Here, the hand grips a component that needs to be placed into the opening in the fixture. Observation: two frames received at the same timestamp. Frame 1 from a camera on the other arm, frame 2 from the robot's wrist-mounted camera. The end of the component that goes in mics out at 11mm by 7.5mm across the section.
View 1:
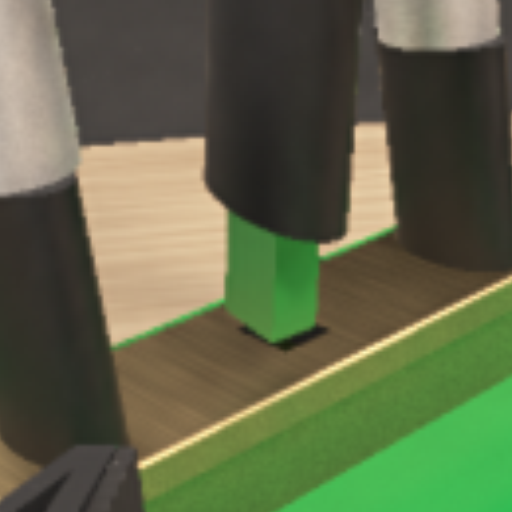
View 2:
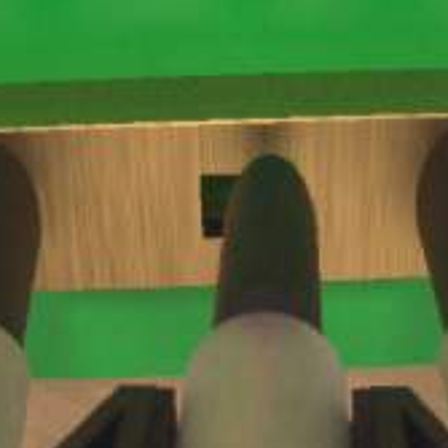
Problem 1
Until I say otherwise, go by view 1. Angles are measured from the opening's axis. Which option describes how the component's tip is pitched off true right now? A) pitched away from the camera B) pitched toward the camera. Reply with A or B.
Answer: A
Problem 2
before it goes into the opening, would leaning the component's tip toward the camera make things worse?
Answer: no
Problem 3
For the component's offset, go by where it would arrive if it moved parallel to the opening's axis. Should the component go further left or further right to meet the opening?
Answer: right
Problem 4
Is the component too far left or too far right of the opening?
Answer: left
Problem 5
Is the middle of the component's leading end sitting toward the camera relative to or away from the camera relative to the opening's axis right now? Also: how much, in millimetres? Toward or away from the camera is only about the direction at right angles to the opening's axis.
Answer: Toward, 10 mm
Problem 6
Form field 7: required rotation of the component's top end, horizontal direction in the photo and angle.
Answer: Left, 9°
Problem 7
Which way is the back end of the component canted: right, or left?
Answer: It's canted right.
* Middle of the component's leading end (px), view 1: (269, 318)
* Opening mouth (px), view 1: (283, 330)
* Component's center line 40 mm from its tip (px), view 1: (279, 51)
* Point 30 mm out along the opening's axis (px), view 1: (256, 140)
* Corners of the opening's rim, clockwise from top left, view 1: (236, 329), (282, 309), (332, 330), (285, 352)
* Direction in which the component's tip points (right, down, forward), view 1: [-0.11, 0.89, 0.44]
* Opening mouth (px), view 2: (228, 206)
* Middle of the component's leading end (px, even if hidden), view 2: (272, 191)
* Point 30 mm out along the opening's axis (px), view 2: (233, 330)
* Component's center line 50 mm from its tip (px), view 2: (266, 368)
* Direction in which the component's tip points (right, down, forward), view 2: [0.00, -0.38, 0.93]
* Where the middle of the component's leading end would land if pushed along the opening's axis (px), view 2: (270, 167)
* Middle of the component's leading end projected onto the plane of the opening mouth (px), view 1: (276, 360)
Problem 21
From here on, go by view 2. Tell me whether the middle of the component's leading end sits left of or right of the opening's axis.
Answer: Right
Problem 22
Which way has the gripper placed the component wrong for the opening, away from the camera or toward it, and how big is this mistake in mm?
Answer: Toward the camera, 7 mm.
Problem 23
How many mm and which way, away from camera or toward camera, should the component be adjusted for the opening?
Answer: 7 mm away from the camera.
